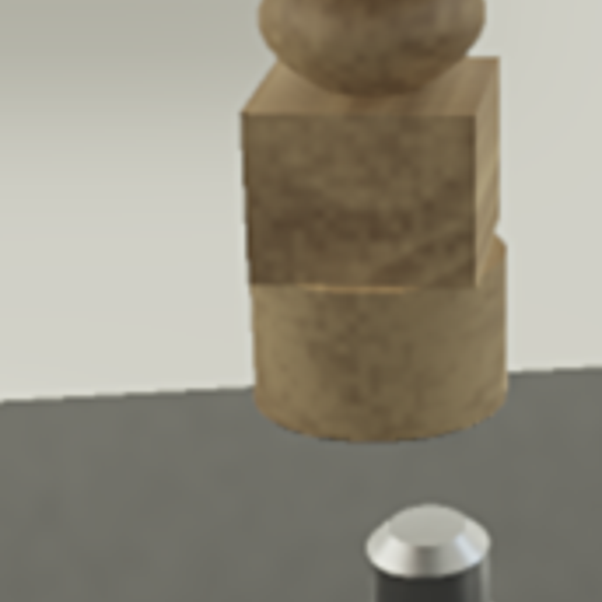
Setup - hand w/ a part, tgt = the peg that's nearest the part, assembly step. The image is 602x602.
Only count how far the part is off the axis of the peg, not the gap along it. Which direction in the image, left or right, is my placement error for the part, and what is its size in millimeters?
Left, 3.4 mm

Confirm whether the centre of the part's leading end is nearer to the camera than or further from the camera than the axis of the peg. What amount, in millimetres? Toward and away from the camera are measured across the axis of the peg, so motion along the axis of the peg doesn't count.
Further, 1.3 mm

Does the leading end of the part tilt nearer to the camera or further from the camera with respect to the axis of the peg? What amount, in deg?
Nearer, 7°

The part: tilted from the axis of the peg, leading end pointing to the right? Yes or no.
No

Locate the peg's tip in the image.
(426, 526)

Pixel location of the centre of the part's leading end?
(380, 396)

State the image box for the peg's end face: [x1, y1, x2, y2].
[387, 506, 466, 546]

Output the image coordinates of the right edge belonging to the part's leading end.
(506, 393)

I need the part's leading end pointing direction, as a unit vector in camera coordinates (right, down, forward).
[0.03, 0.87, 0.49]

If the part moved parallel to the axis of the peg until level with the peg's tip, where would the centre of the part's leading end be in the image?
(388, 520)
